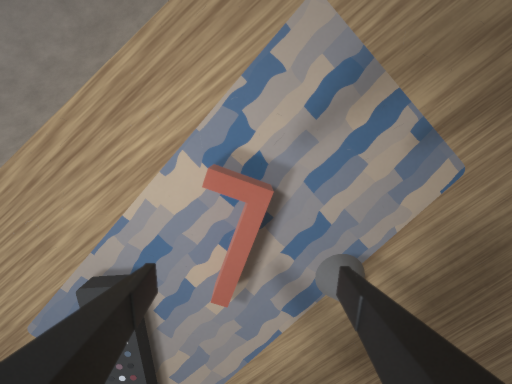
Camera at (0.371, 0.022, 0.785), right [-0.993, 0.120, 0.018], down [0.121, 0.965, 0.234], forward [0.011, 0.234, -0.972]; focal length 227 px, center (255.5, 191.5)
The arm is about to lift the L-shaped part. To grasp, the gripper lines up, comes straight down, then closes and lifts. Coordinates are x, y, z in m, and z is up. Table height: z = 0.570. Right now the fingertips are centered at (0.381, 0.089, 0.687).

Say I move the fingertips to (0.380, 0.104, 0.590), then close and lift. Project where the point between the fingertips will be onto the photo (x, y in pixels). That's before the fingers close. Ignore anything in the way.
(253, 230)

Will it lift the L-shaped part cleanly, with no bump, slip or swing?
Yes
